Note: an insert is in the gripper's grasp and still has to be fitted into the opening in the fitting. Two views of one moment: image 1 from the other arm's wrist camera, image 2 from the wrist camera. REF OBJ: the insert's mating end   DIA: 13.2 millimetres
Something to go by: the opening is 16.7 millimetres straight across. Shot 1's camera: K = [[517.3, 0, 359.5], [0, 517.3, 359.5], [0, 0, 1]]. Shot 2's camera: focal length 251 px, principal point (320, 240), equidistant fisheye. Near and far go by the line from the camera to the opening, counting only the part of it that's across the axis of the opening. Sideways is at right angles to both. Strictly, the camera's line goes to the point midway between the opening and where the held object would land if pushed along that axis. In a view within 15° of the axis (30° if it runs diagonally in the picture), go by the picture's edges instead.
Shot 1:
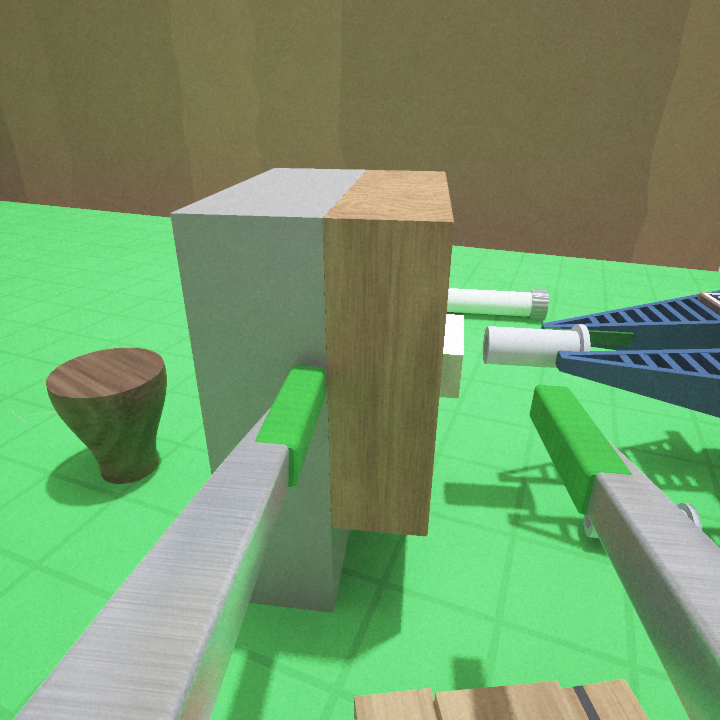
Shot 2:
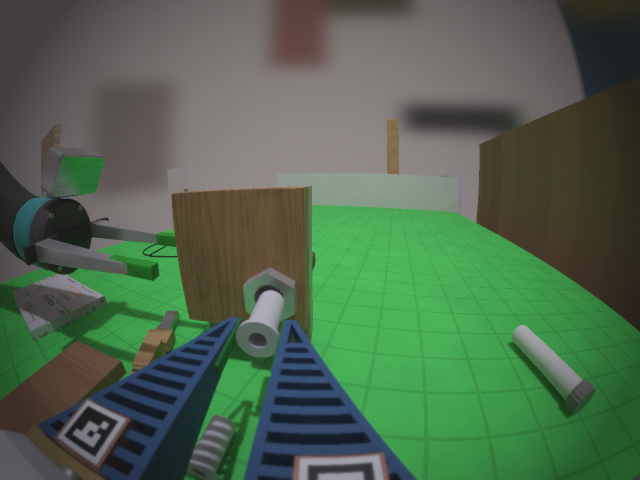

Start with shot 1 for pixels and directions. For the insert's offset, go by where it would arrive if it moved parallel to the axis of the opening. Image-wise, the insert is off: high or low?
High
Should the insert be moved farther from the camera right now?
No
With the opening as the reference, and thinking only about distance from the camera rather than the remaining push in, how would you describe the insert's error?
Further from the camera than the target
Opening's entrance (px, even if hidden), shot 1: (459, 358)
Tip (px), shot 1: (486, 345)
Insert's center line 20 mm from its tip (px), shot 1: (544, 348)
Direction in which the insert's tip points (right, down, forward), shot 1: [-1.00, -0.06, 0.07]
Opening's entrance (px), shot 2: (268, 300)
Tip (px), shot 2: (271, 302)
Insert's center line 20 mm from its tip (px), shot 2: (263, 324)
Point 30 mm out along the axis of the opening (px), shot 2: (253, 330)
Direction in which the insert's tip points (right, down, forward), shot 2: [0.00, -0.24, 0.97]
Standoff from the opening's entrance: 9 mm
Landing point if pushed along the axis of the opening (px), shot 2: (275, 294)
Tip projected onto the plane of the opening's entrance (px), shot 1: (459, 343)
